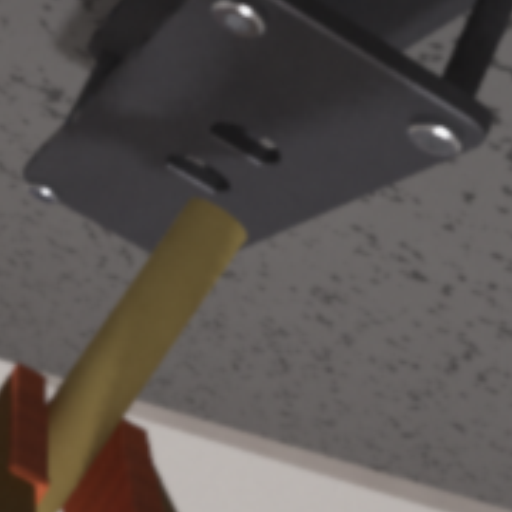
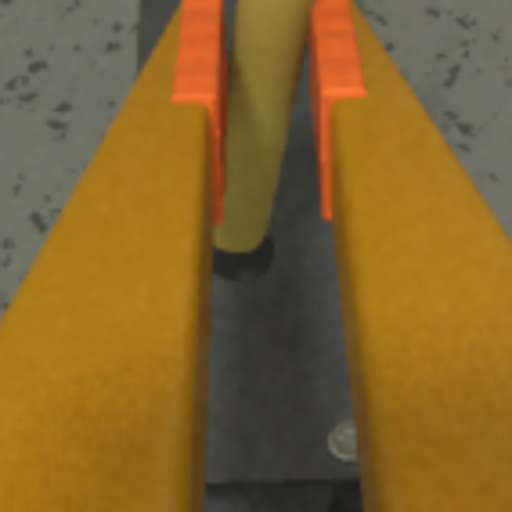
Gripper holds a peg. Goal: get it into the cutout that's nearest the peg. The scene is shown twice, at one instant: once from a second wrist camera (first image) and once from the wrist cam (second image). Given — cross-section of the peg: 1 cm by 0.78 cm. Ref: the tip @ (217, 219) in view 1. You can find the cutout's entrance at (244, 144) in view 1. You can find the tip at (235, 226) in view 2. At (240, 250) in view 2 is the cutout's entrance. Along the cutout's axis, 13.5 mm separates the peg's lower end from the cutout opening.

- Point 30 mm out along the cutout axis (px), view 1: (160, 320)
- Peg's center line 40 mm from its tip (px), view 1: (60, 445)
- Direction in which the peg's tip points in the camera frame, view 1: [0.56, -0.81, 0.17]
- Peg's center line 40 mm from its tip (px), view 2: (266, 56)
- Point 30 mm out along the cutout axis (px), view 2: (232, 146)
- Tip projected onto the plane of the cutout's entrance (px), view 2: (238, 269)
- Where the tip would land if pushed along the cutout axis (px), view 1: (255, 139)
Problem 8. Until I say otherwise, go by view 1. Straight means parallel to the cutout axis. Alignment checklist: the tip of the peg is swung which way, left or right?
right
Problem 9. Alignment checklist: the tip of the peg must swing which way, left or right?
left
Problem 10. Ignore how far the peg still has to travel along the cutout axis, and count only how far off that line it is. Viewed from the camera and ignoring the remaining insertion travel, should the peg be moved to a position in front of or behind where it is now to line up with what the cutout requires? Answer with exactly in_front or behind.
behind
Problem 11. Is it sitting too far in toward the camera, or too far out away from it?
Too far in toward the camera
